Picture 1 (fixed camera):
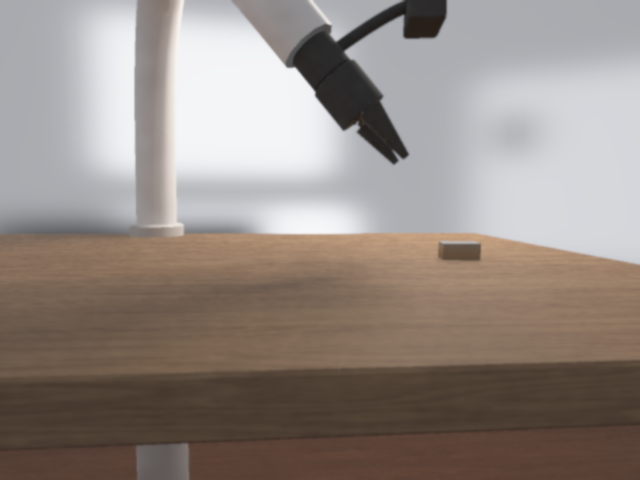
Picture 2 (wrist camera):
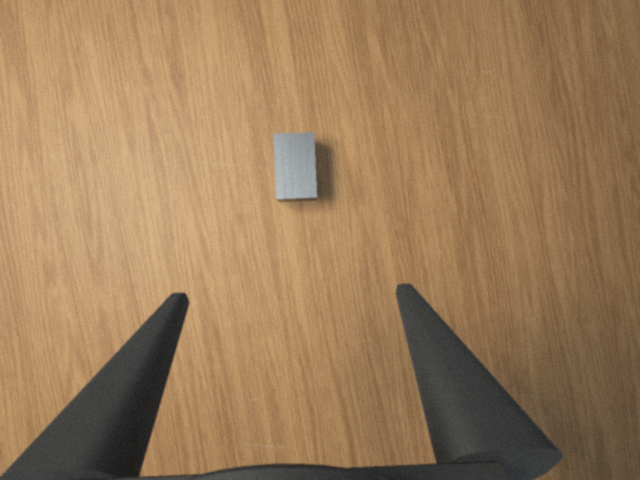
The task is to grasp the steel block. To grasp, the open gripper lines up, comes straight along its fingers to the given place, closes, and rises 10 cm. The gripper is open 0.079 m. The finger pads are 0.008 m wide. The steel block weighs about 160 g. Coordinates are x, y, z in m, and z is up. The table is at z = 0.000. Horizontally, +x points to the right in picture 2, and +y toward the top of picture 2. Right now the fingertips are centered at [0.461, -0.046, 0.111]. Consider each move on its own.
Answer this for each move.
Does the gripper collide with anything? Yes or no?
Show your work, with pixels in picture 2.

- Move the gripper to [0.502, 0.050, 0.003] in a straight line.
Path of the gripper's tip: [292, 293] to [363, 129]
Height above the table: 0.111 m to 0.003 m
After 0.125 m, a finger hits the steel block at [289, 153].
Answer: Yes

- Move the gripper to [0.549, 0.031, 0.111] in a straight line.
Path of the gripper's tip: [292, 293] to [524, 92]
Height above the table: 0.111 m to 0.111 m
Nothing is in the way.
Answer: No

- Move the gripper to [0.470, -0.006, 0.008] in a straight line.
Path of the gripper's tip: [292, 293] to [317, 210]
Height above the table: 0.111 m to 0.008 m
Nothing is in the way.
Answer: No
